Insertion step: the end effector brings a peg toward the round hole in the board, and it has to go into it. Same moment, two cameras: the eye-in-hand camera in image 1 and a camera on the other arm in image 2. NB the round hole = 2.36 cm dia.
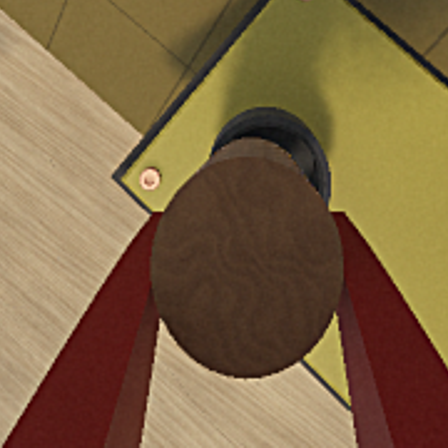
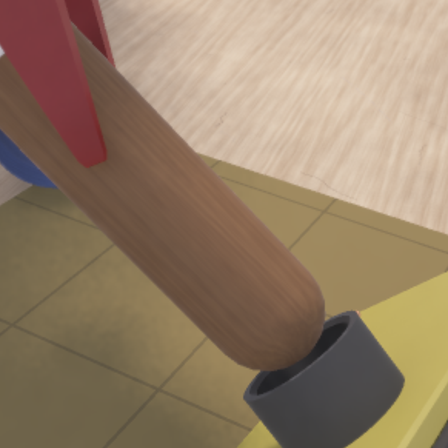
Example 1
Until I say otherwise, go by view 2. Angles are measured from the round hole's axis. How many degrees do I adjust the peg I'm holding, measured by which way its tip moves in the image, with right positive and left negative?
-7°

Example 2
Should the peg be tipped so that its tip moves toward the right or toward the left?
Its tip should move toward the left.

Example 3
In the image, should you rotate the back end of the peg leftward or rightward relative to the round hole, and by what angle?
Rightward, 7°

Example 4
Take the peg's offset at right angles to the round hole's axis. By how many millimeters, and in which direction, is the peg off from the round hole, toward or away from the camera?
3.9 mm toward the camera

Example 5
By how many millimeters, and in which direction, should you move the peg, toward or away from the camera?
3.9 mm away from the camera

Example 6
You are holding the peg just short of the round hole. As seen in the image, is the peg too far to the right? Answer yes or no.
Yes

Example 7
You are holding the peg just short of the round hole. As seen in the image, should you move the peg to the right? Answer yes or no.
No

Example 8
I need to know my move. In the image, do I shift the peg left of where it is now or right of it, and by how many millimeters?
Left of it, 1.3 mm
